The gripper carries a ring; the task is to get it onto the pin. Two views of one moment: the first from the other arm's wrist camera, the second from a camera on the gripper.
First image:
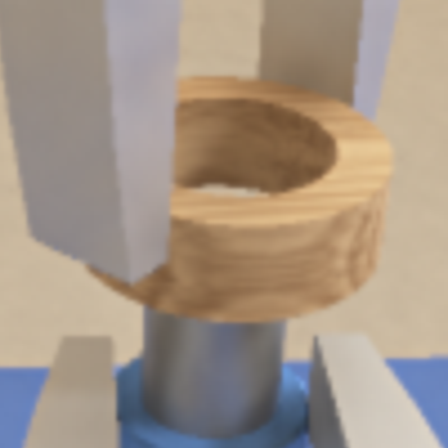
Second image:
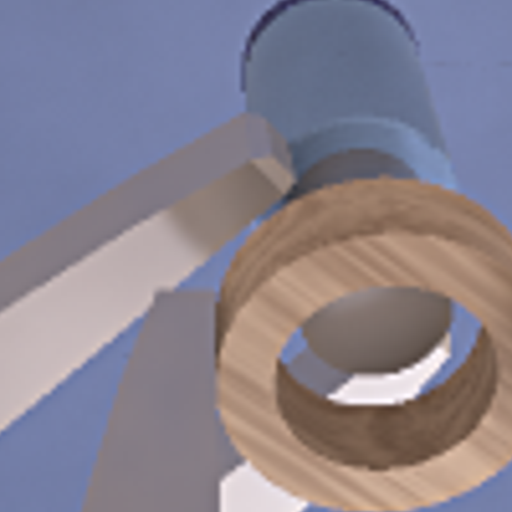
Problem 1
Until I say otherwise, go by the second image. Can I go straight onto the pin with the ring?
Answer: Yes. It's lined up and straight, so guide it straight on.

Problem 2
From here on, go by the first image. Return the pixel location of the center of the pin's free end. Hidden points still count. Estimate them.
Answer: [221, 236]

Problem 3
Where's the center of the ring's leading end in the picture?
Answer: [226, 236]

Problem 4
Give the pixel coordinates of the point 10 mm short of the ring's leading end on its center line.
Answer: [232, 158]

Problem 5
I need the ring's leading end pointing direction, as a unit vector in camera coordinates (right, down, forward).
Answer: [-0.01, 0.88, 0.48]

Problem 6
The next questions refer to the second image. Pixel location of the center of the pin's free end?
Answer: [376, 312]

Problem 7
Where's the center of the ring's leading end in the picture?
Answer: [376, 319]

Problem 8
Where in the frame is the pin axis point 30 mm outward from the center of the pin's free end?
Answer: [407, 483]

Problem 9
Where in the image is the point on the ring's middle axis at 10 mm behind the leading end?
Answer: [385, 371]

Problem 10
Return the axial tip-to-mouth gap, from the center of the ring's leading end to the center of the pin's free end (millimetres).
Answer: 0.3 mm

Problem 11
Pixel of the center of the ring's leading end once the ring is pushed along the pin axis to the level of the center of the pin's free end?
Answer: [376, 317]

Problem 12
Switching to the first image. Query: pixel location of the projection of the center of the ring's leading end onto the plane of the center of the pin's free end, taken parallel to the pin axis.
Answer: [226, 238]
